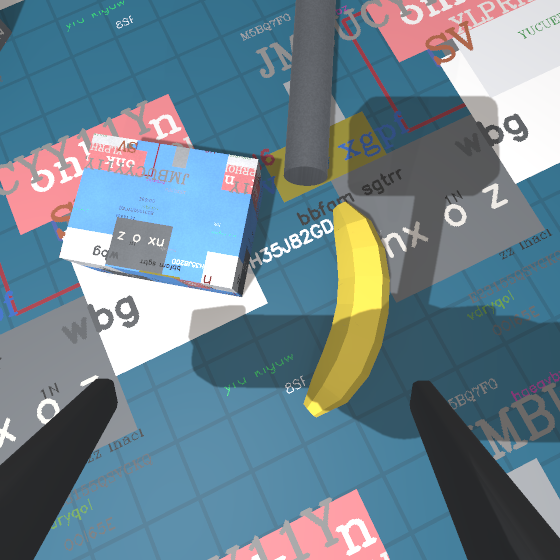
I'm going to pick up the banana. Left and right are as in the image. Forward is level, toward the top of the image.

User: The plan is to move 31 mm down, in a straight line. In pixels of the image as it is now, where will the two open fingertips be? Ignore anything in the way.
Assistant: [148, 381] and [387, 383]

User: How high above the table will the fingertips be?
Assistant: 29 mm

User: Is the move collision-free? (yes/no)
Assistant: yes
